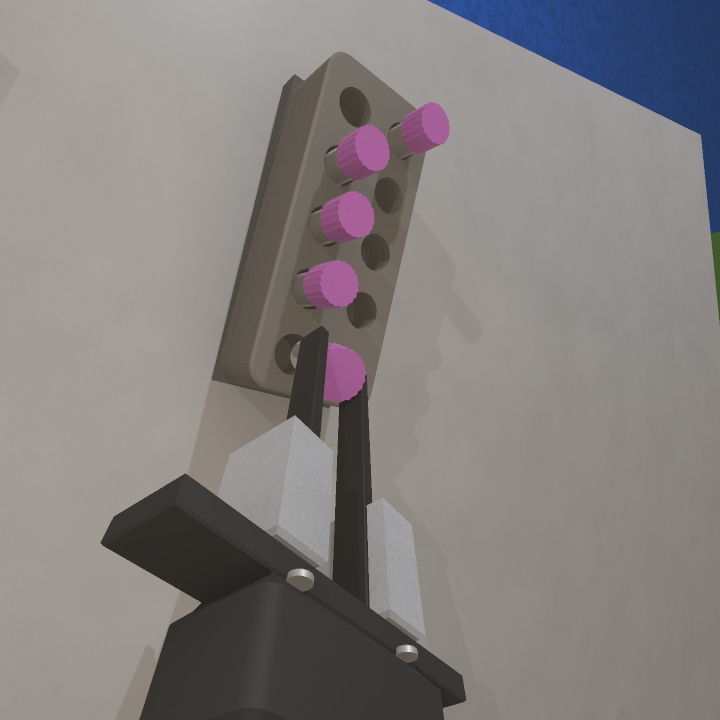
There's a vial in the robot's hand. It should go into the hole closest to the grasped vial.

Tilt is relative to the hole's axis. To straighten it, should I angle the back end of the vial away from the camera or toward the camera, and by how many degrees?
Away from the camera, 15 degrees

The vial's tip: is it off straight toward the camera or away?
Away, by 15°.

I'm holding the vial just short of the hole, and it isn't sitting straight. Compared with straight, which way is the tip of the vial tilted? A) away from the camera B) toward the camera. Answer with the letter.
A

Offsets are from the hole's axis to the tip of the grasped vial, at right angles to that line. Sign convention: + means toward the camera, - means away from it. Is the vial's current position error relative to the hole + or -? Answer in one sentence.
The error is -.

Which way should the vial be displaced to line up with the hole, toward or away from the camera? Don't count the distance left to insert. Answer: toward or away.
toward

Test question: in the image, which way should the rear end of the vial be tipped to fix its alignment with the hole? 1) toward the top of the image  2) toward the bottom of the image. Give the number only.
1
